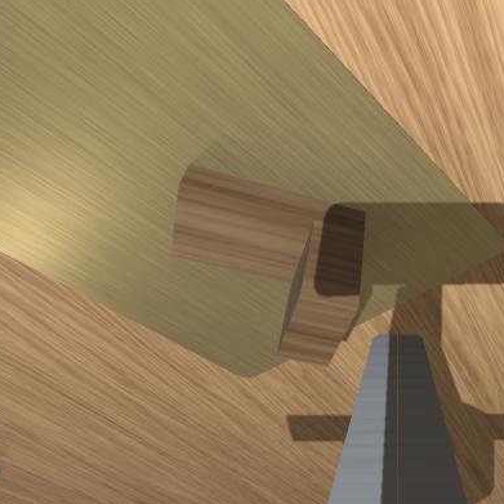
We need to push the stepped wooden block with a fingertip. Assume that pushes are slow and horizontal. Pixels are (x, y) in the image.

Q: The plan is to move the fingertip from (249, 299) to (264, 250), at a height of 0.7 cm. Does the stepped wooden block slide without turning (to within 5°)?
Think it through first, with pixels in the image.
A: In the image, it goes mostly up.
The center of mass is at (292, 260). Projected to the push's height, it's at (296, 240).
The push's line passes left of the center of mass.
Pushing up, left of the center of mass, turns it clockwise.
Answer: No
